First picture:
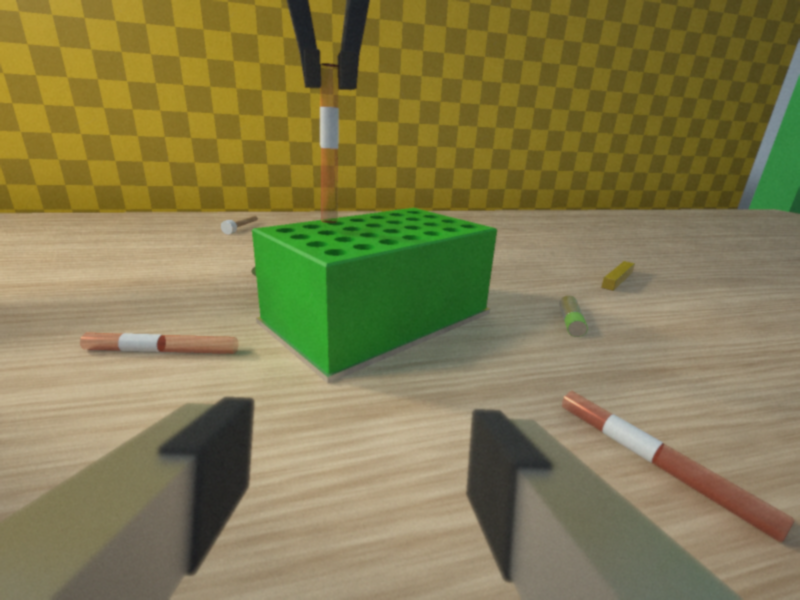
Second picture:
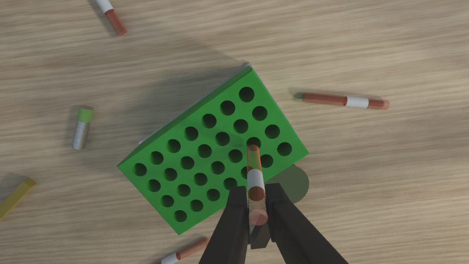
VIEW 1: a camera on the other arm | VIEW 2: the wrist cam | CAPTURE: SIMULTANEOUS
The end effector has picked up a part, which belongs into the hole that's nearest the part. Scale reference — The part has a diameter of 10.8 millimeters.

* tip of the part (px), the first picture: [329, 221]
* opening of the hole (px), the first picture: [327, 232]
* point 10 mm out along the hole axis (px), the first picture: [327, 217]
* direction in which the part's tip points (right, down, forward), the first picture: [-0.06, 0.94, 0.33]
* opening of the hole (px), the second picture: [253, 144]
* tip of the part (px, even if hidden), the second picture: [252, 149]
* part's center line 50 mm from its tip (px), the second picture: [255, 177]
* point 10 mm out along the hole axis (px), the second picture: [254, 147]
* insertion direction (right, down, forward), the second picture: [0.01, -0.28, 0.96]
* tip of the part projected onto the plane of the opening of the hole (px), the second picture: [252, 147]
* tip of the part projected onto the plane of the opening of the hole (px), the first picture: [329, 231]
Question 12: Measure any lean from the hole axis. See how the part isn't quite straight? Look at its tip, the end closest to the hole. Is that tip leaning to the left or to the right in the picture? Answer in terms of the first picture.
Left
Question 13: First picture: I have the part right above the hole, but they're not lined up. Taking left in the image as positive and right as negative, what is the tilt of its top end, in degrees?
-2°
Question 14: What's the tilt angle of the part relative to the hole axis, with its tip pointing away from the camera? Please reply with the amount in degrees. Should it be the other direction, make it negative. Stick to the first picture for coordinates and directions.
-3
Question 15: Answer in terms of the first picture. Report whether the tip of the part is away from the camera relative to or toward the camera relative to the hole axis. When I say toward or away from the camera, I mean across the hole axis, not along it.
away
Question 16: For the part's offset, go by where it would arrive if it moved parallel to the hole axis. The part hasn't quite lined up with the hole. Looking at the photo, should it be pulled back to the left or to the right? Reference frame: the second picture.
It should be pulled back to the right.
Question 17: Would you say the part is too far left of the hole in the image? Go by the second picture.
Yes
